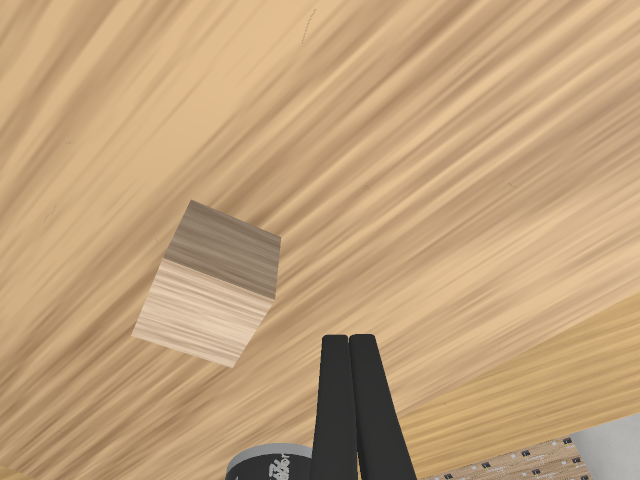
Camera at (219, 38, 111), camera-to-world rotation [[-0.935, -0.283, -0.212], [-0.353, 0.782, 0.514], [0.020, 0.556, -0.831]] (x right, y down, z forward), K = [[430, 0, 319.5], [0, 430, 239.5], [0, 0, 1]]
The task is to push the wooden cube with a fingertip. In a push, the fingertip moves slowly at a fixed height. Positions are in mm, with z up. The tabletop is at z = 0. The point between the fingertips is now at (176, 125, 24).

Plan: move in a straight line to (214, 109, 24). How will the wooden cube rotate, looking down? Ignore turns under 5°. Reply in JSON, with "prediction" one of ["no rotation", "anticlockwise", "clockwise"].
{"prediction": "anticlockwise"}

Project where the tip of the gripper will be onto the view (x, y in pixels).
(236, 274)

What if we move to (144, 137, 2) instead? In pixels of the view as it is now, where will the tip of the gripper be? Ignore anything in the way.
(410, 344)
